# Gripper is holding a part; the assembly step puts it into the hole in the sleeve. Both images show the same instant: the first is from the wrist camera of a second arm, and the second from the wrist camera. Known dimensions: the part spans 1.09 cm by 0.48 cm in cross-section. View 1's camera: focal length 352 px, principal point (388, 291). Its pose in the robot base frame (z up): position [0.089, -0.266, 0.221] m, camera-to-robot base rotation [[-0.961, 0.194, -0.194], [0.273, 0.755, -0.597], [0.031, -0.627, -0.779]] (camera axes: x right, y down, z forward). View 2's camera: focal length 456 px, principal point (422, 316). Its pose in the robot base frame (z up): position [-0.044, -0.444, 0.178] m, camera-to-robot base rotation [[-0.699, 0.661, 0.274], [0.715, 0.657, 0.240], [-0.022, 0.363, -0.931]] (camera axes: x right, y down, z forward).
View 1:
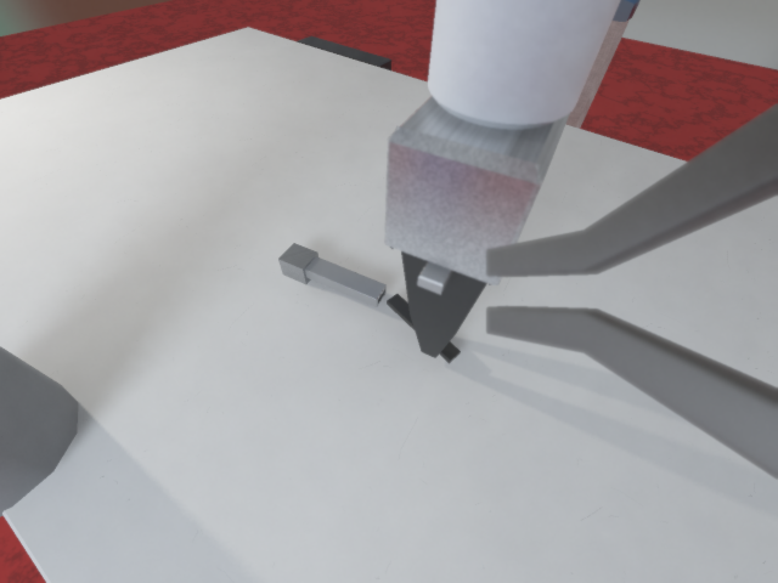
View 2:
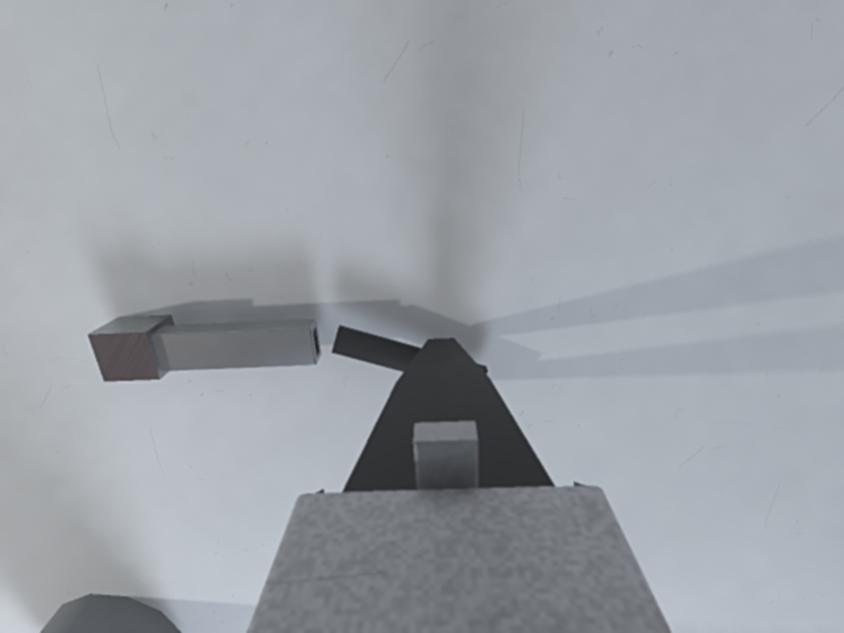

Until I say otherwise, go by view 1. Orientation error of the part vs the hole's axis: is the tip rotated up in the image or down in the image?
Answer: up
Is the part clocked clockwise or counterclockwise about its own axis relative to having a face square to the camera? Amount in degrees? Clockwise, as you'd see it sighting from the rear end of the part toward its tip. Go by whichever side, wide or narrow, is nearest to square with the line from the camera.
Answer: Unclear from this view: probably between 54° clockwise and 14° clockwise. I'd look again from closer, or from another side.
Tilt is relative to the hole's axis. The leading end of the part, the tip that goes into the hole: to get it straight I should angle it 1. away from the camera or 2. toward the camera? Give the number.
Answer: 2
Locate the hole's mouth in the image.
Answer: (381, 296)
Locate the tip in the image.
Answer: (392, 298)
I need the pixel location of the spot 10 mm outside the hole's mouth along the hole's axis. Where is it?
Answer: (393, 301)
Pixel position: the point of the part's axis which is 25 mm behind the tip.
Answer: (415, 320)
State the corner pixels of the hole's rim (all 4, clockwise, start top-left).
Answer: (385, 288), (385, 293), (378, 303), (378, 299)
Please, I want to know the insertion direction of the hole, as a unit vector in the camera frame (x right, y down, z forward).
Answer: [-0.89, -0.37, 0.26]
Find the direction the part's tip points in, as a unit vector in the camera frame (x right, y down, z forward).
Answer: [-0.67, -0.62, 0.41]
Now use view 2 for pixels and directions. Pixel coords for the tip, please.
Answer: (335, 338)
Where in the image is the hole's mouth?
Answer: (316, 341)
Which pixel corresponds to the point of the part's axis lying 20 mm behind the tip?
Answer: (383, 351)
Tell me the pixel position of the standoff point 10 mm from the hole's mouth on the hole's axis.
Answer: (340, 340)
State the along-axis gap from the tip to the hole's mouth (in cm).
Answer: 0.8
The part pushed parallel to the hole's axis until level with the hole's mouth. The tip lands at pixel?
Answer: (315, 339)
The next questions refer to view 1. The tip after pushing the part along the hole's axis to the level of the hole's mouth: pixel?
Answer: (382, 294)
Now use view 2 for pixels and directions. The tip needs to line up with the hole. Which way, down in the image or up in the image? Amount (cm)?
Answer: 0.1 cm down
